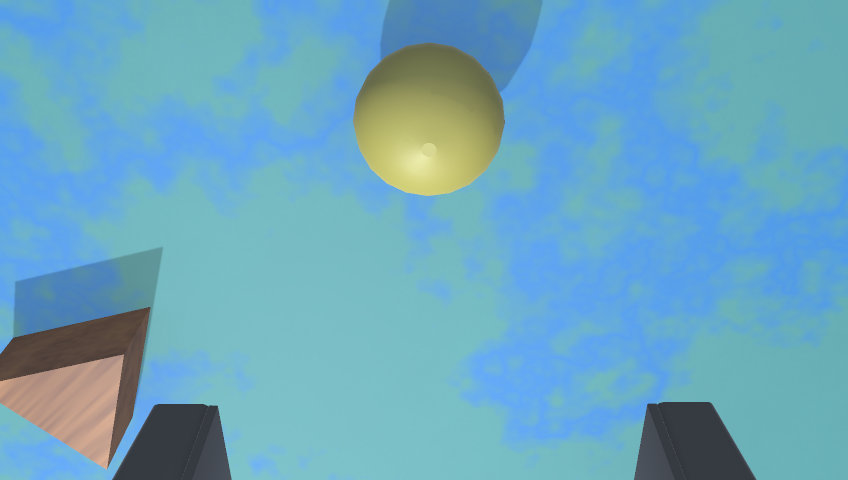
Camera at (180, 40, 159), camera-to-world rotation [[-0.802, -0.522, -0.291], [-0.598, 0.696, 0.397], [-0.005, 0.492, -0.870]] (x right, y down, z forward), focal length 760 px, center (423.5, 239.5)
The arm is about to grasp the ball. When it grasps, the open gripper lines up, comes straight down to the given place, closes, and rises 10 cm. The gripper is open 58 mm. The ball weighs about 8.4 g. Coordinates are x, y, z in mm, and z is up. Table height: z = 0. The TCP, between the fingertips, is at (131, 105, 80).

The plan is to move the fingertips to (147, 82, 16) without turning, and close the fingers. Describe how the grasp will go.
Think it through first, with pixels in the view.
Open fingertips: (291, 120) and (585, 118)
Their height above the table: 16 mm
Way in: clear.
The fingers overlap it by 13 mm from their tips.
Width at the pads: 29 mm
Once gripped, the pads press on it about 10° from head-on.
Weight: about 8.4 g
Center of mass: (429, 120), 1 mm horizontally from the middle of where it's gripped
The pads can hold that.
Answer: It's held firmly, and lifts cleanly.

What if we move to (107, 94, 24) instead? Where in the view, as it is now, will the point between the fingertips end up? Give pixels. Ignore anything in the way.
(555, 281)

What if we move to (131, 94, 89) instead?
(485, 458)
